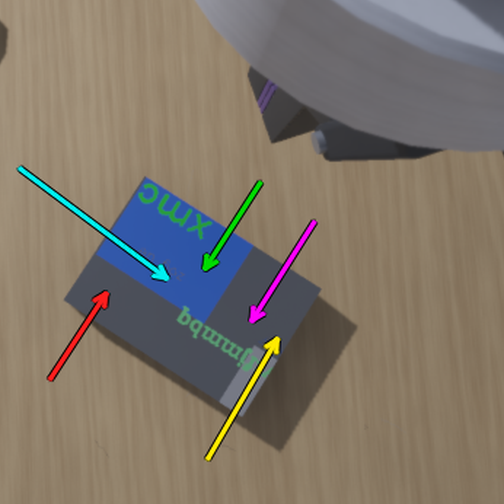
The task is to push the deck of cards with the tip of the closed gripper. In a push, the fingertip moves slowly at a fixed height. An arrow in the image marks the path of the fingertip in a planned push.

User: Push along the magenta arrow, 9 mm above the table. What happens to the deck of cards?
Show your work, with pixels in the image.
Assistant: The push goes from [314, 222] to [252, 320].
In the image, it goes mostly down.
The center of mass is at [191, 295].
The push's line passes right of the center of mass.
Pushing down, right of the center of mass, turns it clockwise.
Answer: It slides, and turns clockwise by about 35° (seen from above).
